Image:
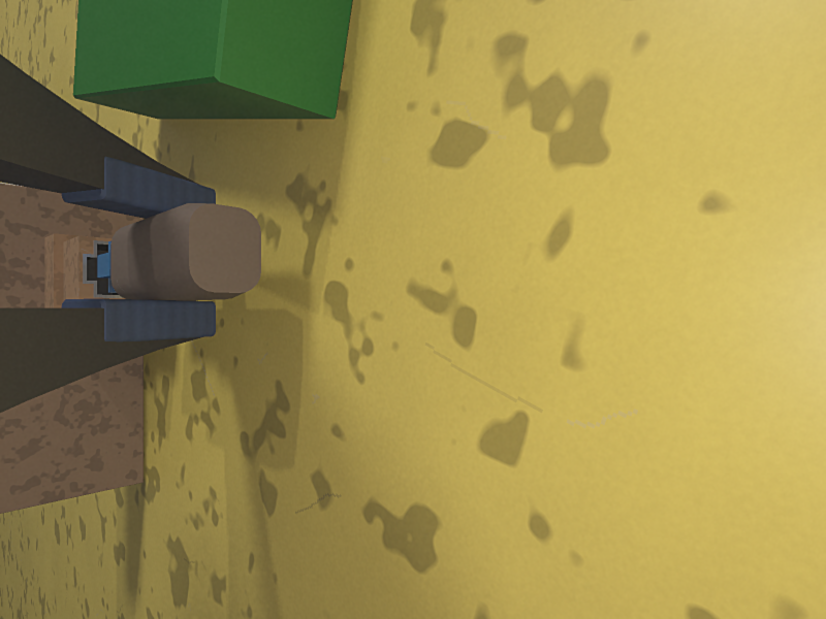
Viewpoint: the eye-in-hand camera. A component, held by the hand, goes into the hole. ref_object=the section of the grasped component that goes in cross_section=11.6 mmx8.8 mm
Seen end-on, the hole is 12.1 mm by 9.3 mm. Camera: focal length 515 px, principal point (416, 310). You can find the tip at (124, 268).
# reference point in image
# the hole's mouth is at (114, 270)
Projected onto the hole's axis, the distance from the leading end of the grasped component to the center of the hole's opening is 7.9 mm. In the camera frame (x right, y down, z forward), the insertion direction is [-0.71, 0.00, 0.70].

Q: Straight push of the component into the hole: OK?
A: Yes. It's lined up and straight, so push it straight in.
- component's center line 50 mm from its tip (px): (219, 250)
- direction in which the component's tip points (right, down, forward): [-0.71, 0.00, 0.70]
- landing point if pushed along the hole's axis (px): (114, 269)
